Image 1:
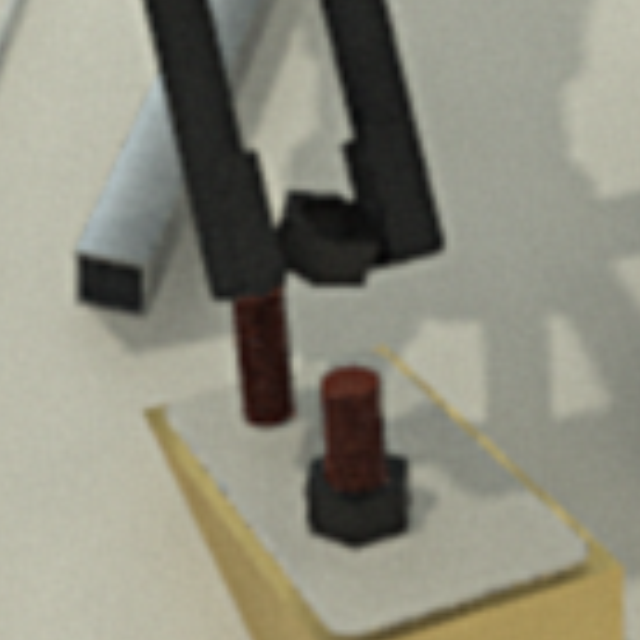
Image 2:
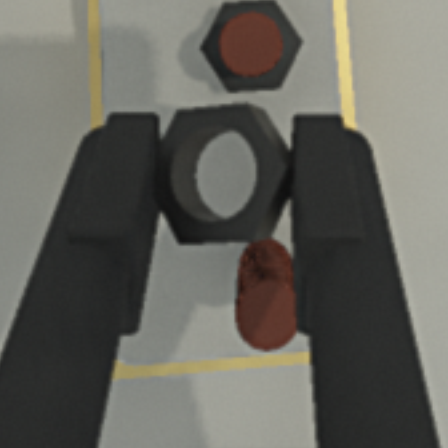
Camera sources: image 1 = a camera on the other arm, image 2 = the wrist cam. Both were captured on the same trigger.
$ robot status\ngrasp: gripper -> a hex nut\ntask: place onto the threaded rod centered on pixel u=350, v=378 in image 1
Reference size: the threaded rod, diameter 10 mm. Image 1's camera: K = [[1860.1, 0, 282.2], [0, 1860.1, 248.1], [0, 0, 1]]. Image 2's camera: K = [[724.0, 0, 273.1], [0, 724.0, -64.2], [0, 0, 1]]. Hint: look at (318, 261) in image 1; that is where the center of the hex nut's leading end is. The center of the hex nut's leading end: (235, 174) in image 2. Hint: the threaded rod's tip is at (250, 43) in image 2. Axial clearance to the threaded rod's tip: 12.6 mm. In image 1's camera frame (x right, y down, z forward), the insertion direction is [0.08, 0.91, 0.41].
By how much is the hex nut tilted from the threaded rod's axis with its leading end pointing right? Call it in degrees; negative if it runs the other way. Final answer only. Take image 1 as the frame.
-19
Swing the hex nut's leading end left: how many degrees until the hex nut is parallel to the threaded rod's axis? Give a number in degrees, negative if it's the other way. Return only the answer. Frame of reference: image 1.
-19
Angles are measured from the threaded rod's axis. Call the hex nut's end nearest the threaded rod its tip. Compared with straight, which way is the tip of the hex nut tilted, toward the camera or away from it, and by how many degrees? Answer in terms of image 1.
Away from the camera, 4°
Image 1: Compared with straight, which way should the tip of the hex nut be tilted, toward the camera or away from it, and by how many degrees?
Toward the camera, 4°
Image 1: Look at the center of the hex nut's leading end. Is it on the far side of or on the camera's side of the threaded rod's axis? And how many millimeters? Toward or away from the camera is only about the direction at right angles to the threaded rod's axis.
far side, 16.9 mm
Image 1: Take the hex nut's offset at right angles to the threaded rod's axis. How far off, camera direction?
16.9 mm too far from the camera.
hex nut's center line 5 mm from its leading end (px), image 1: (326, 235)
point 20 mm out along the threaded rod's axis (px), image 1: (341, 262)
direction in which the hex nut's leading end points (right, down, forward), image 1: [-0.25, 0.85, 0.46]
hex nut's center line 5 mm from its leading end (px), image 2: (222, 173)
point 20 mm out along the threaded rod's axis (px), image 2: (249, 41)
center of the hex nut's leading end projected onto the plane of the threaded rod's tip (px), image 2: (237, 160)
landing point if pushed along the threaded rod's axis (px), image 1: (324, 331)
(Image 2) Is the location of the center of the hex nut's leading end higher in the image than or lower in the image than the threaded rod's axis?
lower
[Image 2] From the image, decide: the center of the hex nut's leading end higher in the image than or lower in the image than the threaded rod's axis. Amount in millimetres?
lower, 17.2 mm
